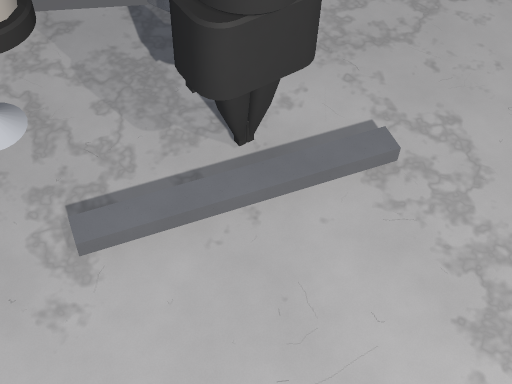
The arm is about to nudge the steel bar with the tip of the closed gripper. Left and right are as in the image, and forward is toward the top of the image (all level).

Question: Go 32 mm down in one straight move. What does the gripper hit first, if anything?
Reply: The table
